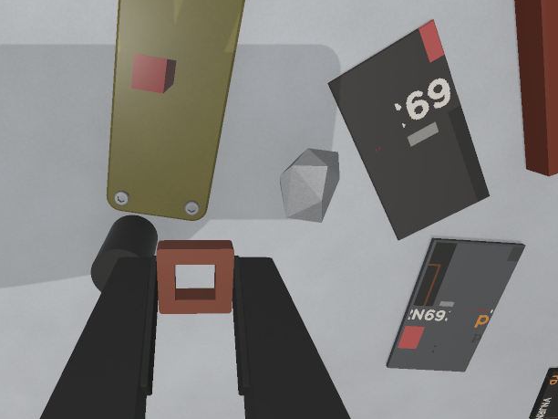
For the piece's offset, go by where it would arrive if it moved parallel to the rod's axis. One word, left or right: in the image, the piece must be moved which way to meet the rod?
left
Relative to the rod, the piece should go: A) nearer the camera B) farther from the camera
A
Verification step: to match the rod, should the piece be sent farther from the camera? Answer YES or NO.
NO
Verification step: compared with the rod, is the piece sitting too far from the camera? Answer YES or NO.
YES
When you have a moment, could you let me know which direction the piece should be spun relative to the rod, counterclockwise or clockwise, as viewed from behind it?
Clockwise
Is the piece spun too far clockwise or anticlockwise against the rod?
anticlockwise
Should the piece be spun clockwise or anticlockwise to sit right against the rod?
clockwise
